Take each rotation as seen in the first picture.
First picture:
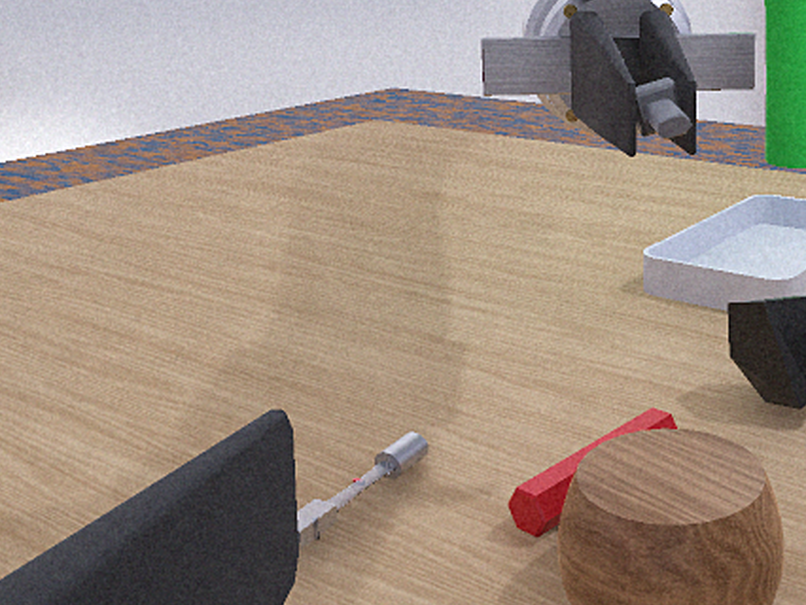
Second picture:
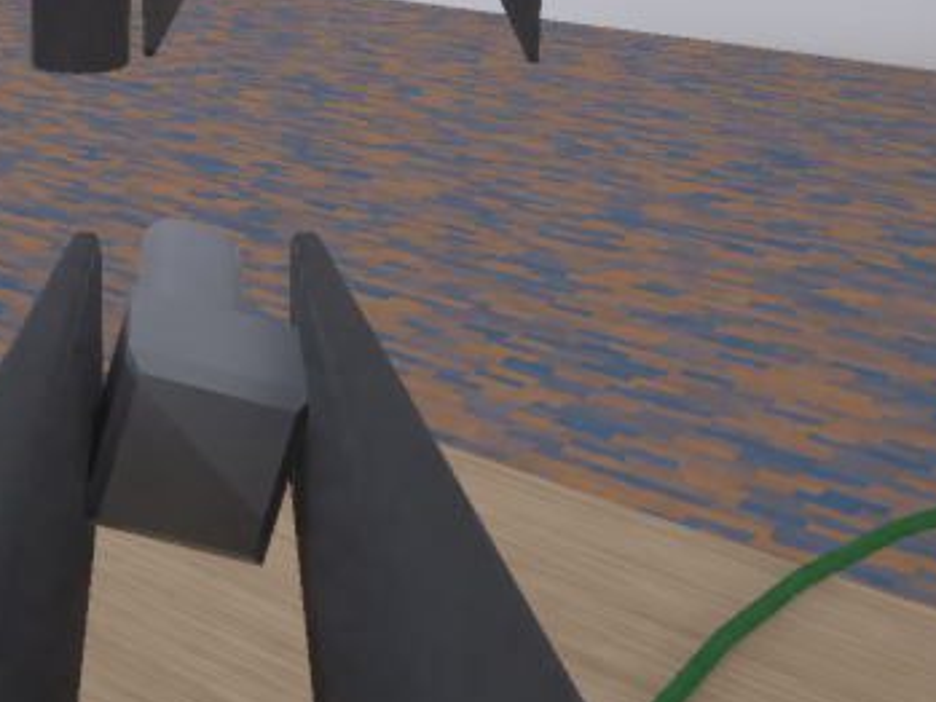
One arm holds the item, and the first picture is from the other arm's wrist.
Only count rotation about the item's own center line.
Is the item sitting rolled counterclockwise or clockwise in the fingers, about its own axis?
Counterclockwise
